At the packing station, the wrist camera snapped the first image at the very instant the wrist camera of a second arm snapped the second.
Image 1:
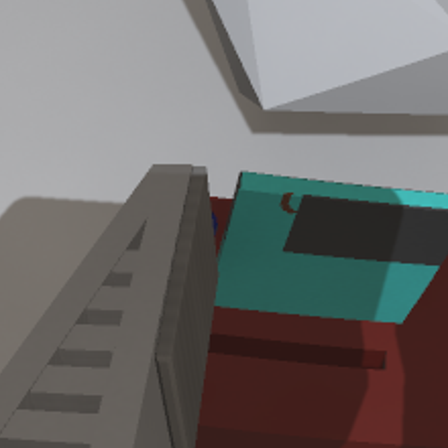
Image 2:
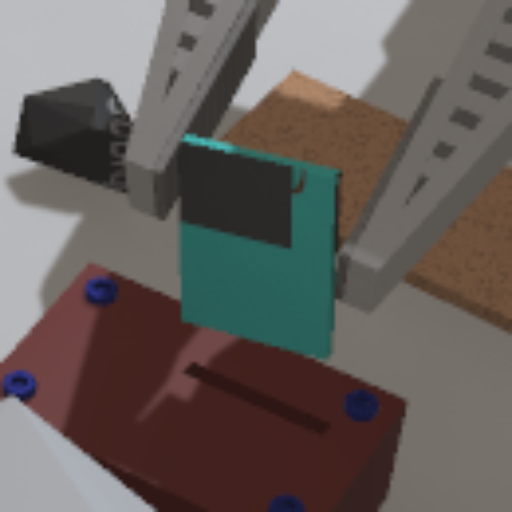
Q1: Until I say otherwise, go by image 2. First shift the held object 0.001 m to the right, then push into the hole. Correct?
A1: Not yet. Tilt the held object's rear end 4 degrees to the right and 8 degrees nearer to the camera, pivoting on its bottom. Roll it 4 degrees clockwise, as seen from its rear end. Then make that move, and push it straight in.
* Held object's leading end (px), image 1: x=305, y=308
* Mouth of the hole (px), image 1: x=292, y=352
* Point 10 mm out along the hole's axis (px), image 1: x=294, y=318
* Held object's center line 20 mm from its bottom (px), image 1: x=336, y=242
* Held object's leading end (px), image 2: x=255, y=337
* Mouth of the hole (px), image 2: x=256, y=398
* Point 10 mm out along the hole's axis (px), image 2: x=261, y=354
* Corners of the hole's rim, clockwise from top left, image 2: x=191, y=361, x=331, y=423, x=322, y=436, x=182, y=373
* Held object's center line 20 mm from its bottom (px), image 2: x=257, y=226
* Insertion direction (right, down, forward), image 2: [0.01, 0.61, 0.79]
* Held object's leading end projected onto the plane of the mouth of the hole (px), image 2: x=249, y=395
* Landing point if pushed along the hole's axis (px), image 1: x=301, y=352
